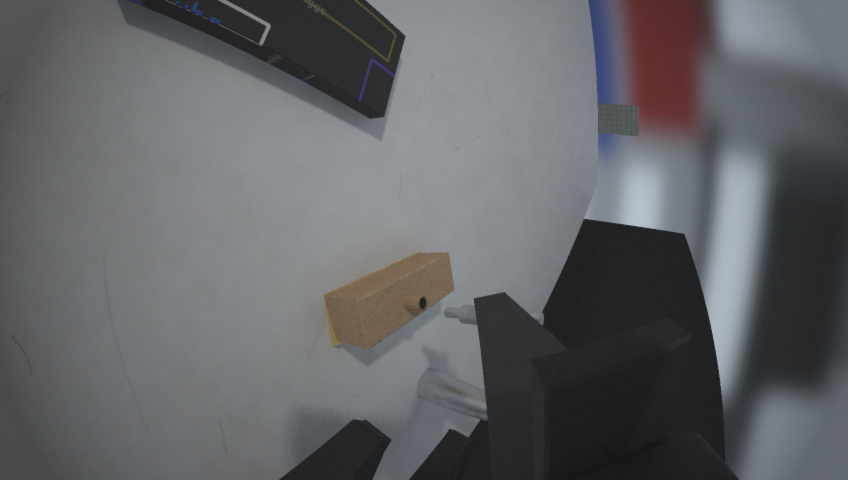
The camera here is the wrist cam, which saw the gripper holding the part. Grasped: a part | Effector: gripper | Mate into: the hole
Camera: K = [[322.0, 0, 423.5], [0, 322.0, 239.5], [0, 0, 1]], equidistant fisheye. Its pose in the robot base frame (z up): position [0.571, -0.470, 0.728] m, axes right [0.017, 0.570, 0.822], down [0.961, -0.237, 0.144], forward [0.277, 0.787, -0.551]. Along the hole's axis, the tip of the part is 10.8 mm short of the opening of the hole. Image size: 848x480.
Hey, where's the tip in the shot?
(446, 312)
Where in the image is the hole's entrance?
(422, 303)
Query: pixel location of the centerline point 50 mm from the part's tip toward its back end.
(537, 319)
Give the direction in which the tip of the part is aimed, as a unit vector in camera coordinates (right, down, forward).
[-0.77, 0.05, 0.63]
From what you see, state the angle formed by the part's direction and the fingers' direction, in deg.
53.8°
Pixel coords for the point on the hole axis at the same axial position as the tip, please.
(439, 304)
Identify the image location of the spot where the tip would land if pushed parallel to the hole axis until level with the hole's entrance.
(429, 310)
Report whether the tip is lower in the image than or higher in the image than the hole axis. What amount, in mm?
Lower, 3.4 mm
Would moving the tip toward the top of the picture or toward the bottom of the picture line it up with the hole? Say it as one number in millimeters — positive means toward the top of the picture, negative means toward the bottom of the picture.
3.4
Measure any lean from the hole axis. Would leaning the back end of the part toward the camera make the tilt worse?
Yes
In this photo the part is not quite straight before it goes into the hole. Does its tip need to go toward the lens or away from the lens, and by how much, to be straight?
Toward the lens, 2.7°
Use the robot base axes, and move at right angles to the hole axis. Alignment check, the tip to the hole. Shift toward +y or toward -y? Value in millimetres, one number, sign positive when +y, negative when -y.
-4.3
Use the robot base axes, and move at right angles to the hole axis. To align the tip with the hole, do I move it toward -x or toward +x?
-x
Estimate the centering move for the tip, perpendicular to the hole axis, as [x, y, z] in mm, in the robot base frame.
[-5.9, -4.3, -1.2]
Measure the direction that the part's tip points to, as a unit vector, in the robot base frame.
[0.21, 0.05, -0.98]
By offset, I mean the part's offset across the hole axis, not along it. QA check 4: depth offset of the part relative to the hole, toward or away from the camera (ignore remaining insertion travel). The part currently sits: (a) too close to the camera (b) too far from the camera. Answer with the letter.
b
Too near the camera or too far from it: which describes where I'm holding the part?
Too far from it.
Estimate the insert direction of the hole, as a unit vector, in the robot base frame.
[0.20, 0.00, -0.98]
